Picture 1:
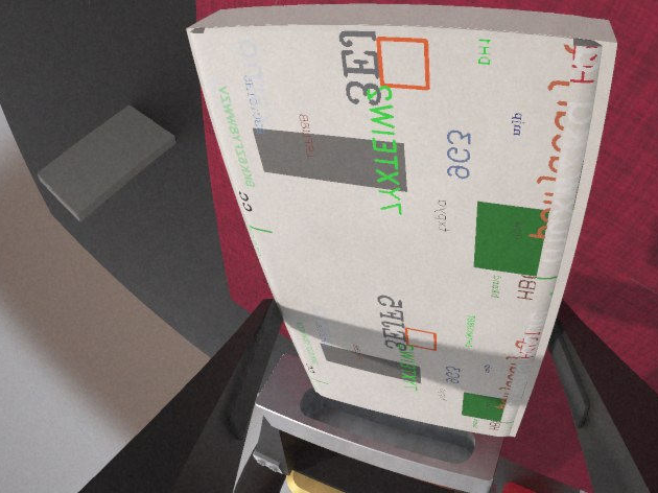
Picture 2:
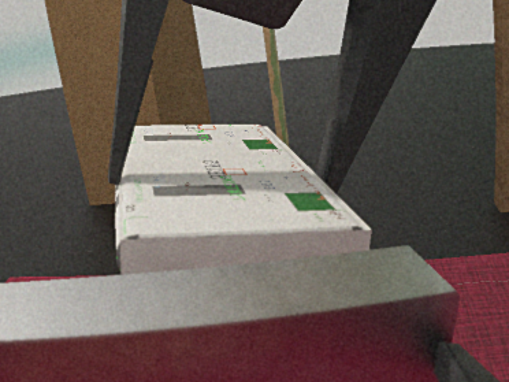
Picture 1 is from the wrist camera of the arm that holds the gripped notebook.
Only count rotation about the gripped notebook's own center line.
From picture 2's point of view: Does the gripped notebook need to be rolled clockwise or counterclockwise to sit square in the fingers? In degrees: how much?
Clockwise, 17.1°
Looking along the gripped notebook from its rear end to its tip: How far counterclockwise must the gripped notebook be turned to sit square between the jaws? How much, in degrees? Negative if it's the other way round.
17.1
